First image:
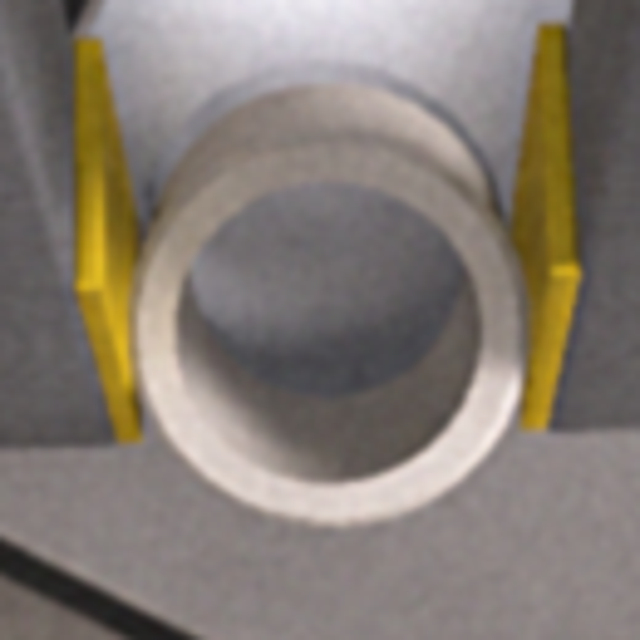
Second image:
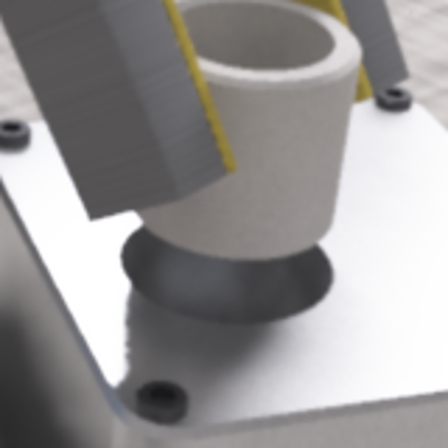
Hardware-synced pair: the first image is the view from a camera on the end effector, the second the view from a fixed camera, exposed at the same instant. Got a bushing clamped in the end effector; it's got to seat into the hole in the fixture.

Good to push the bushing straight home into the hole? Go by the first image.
Yes. It's lined up and straight, so slide it straight in.
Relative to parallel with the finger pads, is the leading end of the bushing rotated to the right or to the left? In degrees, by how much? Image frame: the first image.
Right, 0.1 deg
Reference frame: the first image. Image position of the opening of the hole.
(321, 249)
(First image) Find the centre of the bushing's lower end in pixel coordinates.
(326, 265)
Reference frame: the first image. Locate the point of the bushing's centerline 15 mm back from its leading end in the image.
(327, 306)
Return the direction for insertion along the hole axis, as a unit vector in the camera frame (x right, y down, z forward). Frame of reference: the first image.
[-0.01, -0.36, 0.93]
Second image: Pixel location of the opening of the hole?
(226, 263)
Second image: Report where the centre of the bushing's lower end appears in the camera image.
(232, 204)
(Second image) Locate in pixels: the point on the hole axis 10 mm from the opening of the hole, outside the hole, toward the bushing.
(234, 199)
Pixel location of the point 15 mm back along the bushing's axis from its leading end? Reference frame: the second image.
(244, 103)
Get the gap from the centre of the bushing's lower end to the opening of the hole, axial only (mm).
9 mm
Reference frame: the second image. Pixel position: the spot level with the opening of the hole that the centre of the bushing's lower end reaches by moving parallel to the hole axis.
(225, 260)
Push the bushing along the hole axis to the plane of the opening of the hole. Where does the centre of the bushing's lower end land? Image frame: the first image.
(326, 243)
